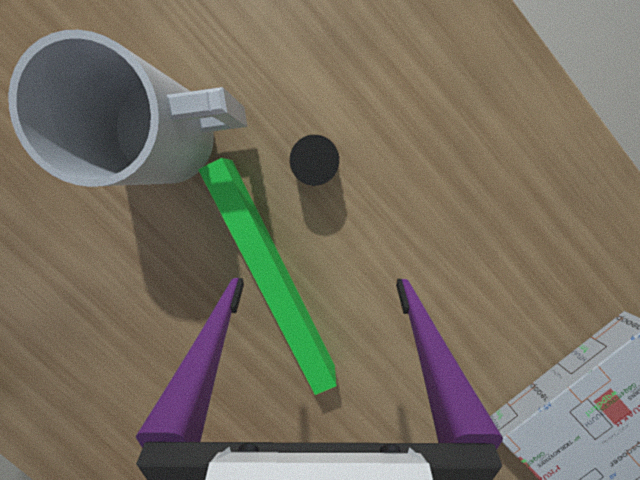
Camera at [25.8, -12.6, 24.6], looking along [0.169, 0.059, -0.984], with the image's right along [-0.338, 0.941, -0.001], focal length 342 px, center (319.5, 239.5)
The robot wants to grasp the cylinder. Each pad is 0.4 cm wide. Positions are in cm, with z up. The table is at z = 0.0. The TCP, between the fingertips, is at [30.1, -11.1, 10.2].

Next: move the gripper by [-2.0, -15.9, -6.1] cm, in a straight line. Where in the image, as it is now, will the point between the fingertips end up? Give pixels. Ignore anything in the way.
[72, 128]

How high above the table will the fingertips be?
4.1 cm

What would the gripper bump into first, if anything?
The mug
